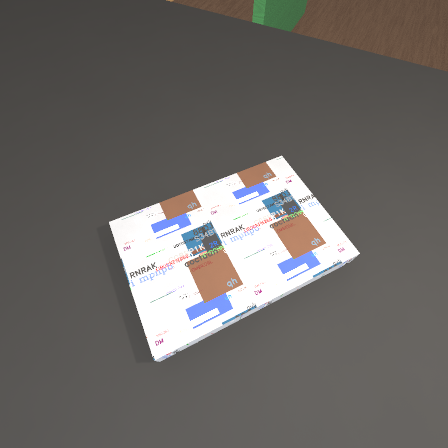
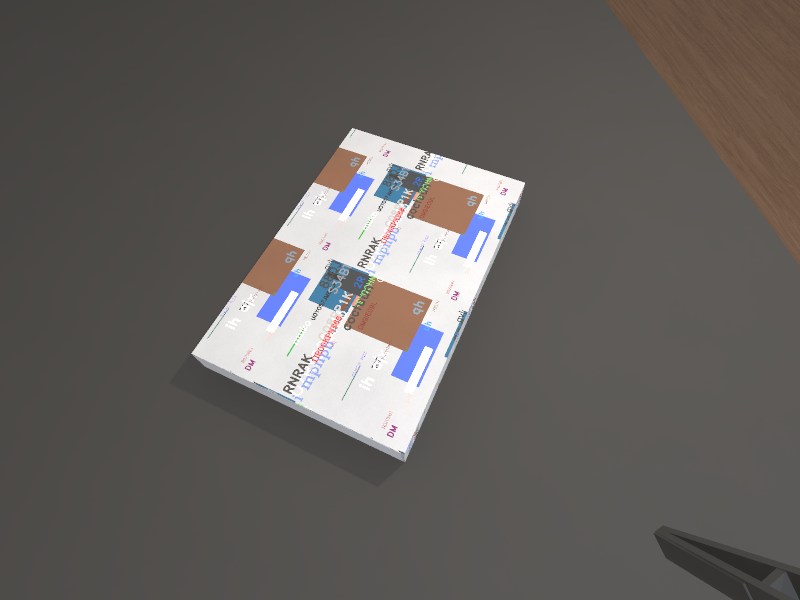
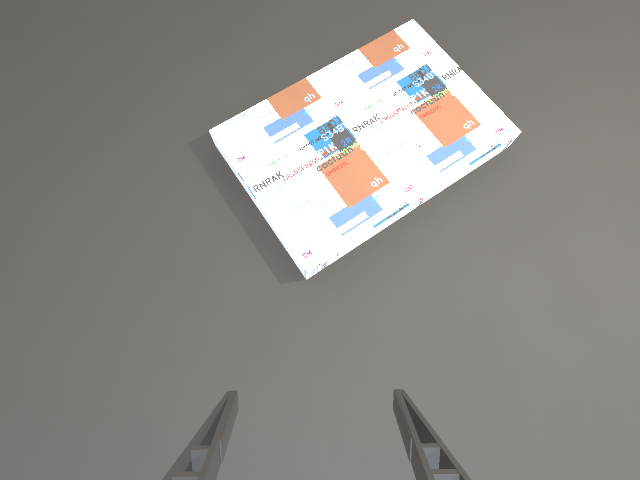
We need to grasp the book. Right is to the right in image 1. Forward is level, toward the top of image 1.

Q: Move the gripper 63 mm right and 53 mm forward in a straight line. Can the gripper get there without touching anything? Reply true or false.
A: true
